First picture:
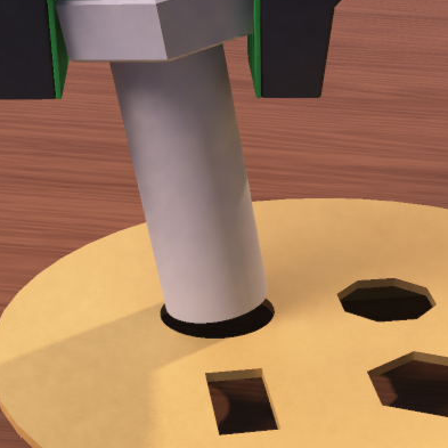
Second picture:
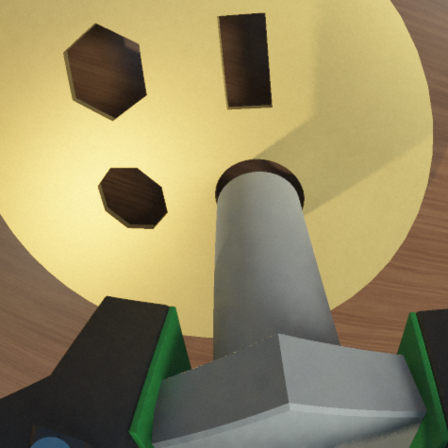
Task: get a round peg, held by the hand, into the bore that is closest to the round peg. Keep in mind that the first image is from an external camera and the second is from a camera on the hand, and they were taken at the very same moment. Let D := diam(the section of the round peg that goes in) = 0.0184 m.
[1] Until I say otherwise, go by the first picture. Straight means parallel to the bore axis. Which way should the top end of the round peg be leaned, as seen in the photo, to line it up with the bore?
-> Right
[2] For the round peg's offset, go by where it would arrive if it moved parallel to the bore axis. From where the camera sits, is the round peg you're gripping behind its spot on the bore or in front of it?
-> Behind
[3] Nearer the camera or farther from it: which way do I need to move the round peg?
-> Nearer the camera.
